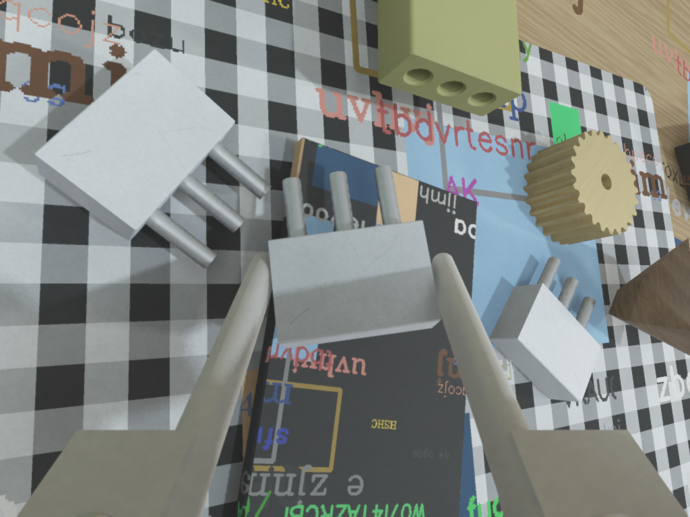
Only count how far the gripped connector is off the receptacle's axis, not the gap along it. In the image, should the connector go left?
No
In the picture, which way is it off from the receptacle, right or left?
left
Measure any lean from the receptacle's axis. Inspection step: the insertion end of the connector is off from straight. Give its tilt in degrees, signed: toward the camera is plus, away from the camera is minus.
-4°
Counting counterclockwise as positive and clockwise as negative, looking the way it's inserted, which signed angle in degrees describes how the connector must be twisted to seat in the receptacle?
-30°
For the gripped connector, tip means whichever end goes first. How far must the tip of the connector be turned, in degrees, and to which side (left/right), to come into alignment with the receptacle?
9 degrees, right
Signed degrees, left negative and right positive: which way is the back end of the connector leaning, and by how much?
+9°
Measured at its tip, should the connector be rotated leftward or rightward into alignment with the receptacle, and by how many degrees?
Rightward, 9°
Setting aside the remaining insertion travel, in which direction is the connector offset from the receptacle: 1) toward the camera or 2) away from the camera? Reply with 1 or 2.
1
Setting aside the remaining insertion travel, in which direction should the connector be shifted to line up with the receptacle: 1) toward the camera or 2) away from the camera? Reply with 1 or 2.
2
